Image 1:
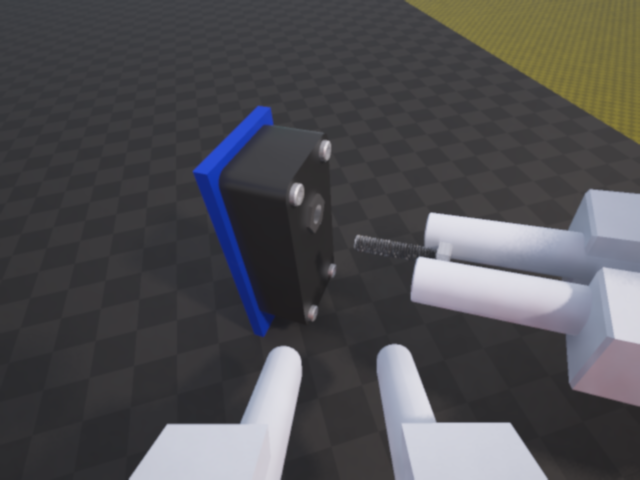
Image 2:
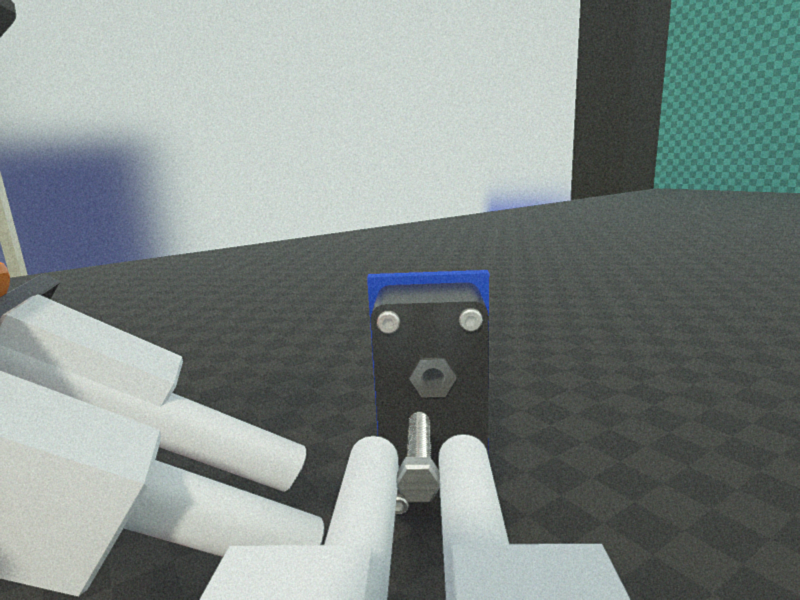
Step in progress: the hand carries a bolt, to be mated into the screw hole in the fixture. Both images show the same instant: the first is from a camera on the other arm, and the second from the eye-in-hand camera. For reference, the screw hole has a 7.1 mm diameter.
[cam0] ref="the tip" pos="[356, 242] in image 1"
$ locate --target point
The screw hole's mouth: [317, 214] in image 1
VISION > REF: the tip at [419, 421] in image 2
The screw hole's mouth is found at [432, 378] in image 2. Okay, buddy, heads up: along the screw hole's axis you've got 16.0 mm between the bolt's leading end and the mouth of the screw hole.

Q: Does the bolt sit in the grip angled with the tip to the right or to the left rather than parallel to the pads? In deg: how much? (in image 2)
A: 0°
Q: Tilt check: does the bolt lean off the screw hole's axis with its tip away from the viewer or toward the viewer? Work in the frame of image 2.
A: Away
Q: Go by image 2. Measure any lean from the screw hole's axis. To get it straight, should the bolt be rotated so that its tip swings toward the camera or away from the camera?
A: Toward the camera
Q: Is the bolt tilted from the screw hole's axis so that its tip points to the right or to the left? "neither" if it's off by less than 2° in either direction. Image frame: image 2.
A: neither
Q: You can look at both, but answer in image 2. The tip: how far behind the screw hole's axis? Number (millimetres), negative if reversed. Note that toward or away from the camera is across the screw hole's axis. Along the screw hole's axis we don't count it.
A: 5.7
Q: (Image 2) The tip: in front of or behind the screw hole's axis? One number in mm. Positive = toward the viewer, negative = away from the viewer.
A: -5.7
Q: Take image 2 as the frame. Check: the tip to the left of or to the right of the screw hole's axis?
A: Left
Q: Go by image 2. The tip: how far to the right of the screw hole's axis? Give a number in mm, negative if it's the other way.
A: -4.2
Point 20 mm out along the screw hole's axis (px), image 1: [371, 225]
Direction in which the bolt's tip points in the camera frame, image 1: [-0.93, -0.18, 0.31]
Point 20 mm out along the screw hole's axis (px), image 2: [434, 410]
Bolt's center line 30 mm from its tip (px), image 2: [418, 480]
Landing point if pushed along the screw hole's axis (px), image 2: [419, 395]
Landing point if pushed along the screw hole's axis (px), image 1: [314, 233]
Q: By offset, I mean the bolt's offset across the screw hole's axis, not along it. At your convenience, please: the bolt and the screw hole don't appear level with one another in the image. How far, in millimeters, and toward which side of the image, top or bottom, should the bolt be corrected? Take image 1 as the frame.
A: Toward the top, 7.0 mm
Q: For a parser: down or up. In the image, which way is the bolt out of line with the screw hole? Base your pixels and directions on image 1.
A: down
